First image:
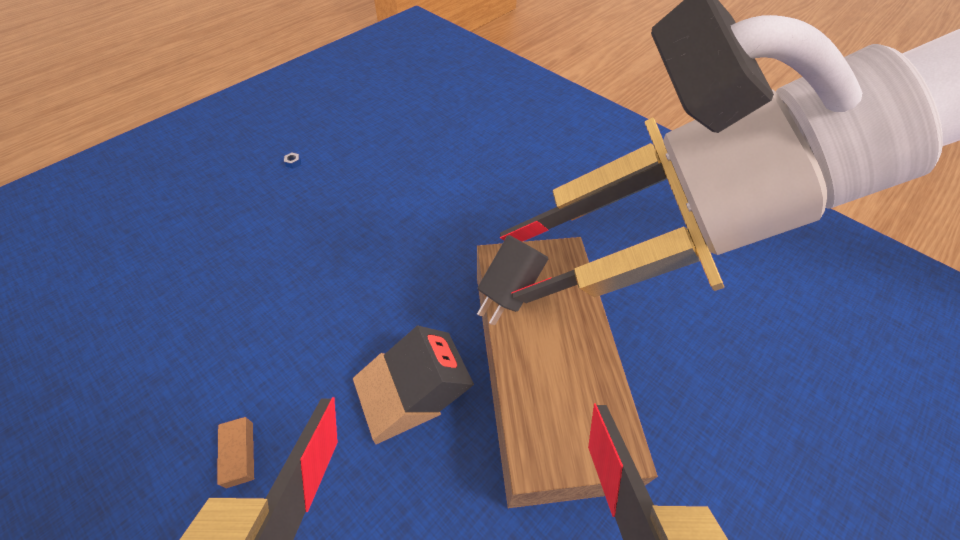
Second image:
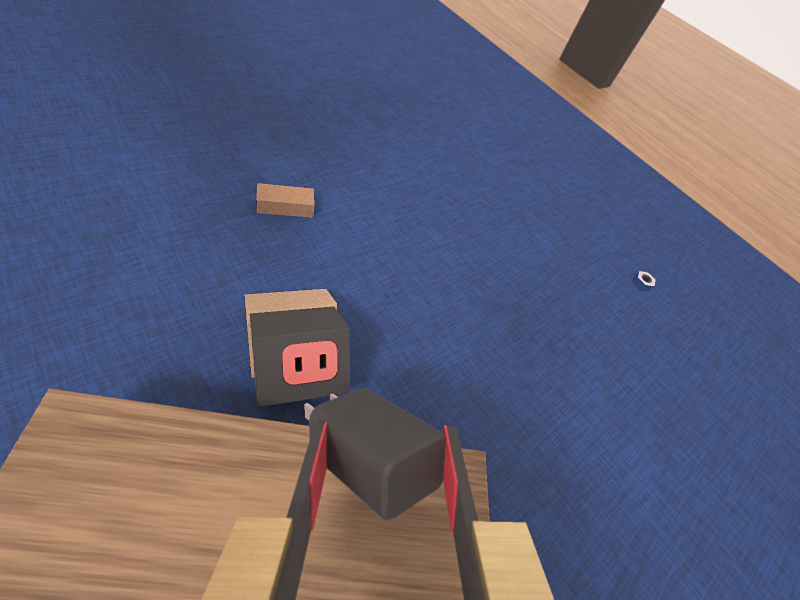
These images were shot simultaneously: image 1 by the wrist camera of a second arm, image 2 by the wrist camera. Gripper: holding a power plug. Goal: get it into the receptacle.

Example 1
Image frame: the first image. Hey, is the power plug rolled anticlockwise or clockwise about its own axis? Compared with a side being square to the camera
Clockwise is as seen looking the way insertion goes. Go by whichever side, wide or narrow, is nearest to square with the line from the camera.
Clockwise
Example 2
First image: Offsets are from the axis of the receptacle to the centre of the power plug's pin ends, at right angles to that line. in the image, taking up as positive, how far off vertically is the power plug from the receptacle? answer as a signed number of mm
-3.0 mm
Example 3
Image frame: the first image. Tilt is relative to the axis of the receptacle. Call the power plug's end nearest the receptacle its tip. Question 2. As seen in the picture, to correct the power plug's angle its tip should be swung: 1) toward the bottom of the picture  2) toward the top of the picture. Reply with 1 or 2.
2
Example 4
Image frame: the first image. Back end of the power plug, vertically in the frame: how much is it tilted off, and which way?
19.7°, up
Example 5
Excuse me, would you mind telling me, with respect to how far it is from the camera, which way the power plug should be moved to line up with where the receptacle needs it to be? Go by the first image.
Farther from the camera
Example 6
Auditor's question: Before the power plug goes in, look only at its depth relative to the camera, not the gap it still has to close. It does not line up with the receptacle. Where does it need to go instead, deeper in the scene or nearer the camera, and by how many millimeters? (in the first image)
Deeper in the scene, 2.0 mm
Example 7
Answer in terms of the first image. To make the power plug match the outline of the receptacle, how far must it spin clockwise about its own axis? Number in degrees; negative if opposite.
-0.4
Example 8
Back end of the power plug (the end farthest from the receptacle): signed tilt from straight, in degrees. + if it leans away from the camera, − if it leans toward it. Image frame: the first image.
10.2°
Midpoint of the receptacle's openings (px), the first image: (442,350)
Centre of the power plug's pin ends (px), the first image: (485,319)
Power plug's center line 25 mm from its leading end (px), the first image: (503,289)
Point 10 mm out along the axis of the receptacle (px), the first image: (451,343)
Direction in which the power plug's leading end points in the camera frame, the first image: [-0.49, 0.87, 0.08]
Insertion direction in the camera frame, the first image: [-0.72, 0.63, 0.29]
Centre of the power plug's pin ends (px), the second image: (318,404)
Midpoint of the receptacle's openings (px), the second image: (310,363)
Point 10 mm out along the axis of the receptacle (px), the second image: (314,371)
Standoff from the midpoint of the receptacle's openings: 43.2 mm
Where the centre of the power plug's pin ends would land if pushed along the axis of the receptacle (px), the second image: (303,363)
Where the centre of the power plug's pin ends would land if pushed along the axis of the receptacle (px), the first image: (444,354)
